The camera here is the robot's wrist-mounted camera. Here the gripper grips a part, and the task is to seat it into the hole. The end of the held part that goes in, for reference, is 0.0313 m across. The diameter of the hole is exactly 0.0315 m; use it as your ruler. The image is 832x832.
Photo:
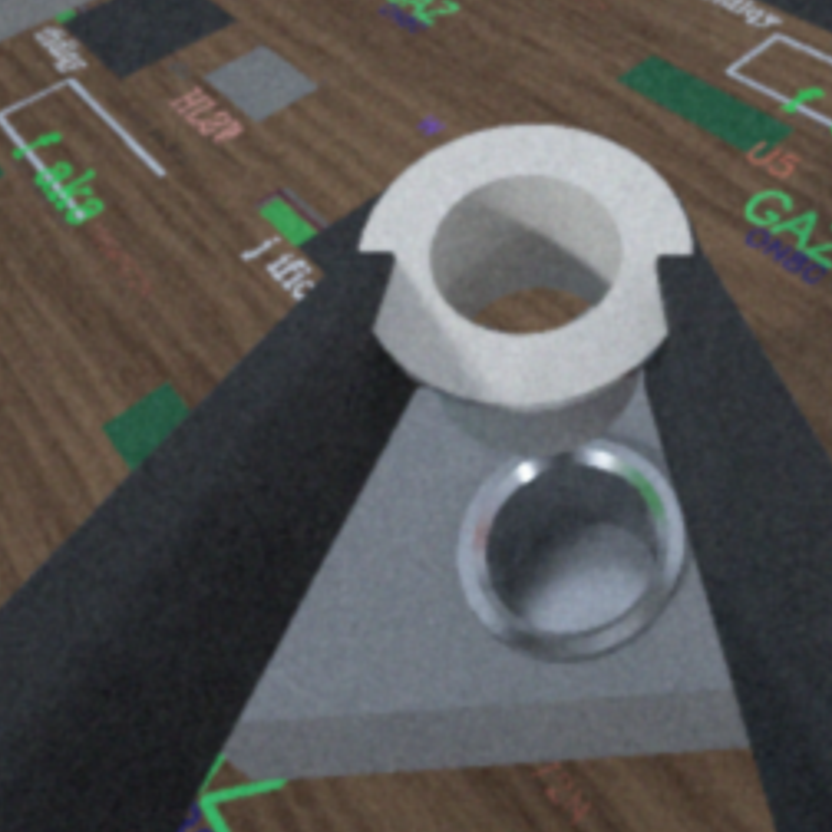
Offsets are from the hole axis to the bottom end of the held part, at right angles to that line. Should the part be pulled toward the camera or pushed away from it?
pulled

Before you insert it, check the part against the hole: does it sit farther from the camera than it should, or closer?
Farther

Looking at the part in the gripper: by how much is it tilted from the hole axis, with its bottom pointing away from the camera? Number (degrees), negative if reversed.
9
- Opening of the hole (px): (570,537)
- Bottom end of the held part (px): (537,356)
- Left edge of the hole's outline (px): (484,562)
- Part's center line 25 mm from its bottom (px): (528,265)
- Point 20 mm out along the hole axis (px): (556,481)
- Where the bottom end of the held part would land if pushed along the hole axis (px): (572,506)
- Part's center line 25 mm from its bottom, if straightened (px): (511,244)
